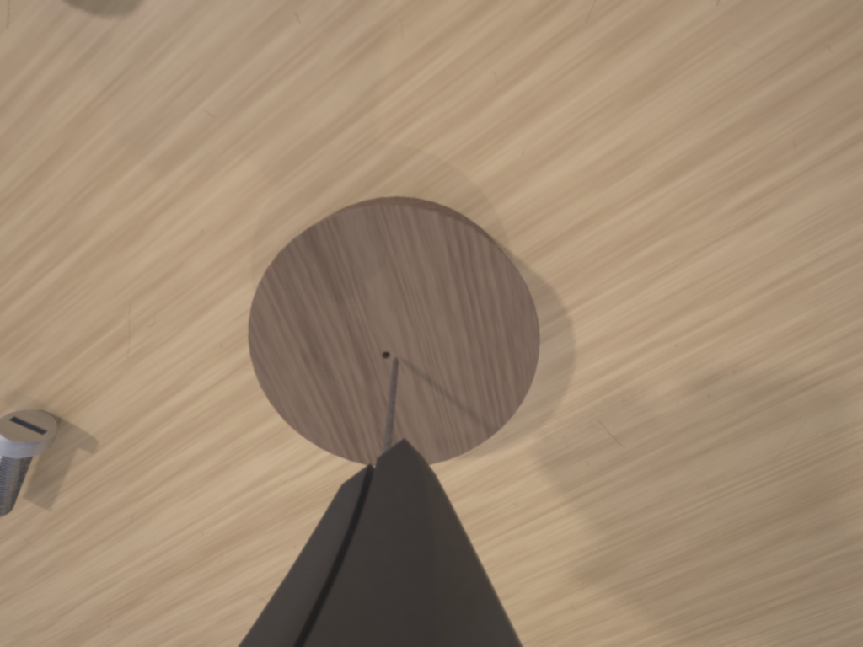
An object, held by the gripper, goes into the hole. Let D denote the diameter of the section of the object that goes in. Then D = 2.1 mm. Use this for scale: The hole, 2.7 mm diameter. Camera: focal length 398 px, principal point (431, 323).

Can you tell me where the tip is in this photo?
(396, 356)
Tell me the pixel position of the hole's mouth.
(386, 355)
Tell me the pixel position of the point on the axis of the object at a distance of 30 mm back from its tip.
(390, 417)
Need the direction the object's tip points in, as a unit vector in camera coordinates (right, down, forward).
[-0.03, -0.45, 0.89]
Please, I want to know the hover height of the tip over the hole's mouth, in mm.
1.2 mm
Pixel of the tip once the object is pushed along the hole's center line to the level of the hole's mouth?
(396, 355)
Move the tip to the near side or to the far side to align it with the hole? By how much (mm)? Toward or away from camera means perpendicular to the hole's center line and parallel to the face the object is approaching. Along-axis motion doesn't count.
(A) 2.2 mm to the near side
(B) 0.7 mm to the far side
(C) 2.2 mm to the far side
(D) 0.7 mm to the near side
B
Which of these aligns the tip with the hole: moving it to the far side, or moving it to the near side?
far side
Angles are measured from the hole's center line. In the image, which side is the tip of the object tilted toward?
Left
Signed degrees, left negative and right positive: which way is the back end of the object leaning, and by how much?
+2°
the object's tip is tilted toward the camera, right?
yes
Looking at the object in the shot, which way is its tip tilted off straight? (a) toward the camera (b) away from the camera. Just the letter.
a
